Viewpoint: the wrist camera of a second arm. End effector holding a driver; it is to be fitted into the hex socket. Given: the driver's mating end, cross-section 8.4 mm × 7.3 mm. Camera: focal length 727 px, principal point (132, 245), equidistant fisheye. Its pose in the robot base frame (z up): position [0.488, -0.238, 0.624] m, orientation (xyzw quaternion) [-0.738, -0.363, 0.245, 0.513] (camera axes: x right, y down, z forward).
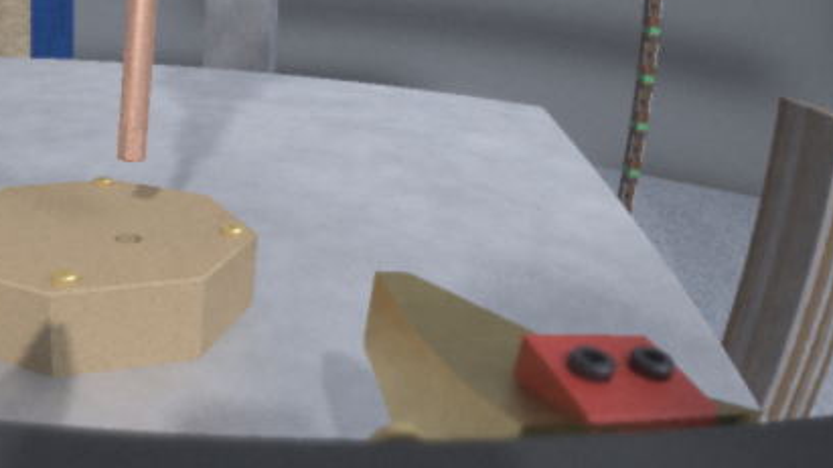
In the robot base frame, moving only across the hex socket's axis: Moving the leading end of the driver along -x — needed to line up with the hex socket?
no
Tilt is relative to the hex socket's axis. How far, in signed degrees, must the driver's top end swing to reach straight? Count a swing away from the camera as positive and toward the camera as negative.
-6°
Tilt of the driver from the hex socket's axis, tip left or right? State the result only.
left
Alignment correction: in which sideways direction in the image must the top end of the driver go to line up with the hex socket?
Left
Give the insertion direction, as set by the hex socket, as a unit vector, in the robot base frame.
[0.00, 0.00, -1.00]
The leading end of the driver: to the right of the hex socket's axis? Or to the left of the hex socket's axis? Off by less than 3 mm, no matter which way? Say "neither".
neither
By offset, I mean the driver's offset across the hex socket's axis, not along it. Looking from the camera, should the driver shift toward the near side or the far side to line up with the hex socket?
Near side
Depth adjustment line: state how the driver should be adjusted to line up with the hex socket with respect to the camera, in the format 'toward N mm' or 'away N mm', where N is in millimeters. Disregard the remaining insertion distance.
toward 15.2 mm
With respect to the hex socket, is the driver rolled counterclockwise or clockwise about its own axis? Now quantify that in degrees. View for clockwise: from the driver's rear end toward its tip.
Unclear from this view: probably between 19 degrees clockwise and 14 degrees counterclockwise. A closer look or another angle would help.
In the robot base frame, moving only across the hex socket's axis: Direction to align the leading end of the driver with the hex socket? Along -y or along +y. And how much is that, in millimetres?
9.8 mm -y
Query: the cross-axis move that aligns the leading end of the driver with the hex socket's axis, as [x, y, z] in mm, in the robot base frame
[11.7, -9.8, 0.0]
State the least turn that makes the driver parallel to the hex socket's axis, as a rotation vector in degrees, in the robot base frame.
[6, 3, 0]
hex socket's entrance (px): (128, 238)
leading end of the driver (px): (131, 160)
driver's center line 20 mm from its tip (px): (135, 92)
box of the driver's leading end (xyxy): [119, 158, 142, 162]
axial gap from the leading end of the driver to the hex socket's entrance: 18.6 mm
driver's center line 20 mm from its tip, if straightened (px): (131, 92)
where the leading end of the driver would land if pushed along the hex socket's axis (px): (130, 221)
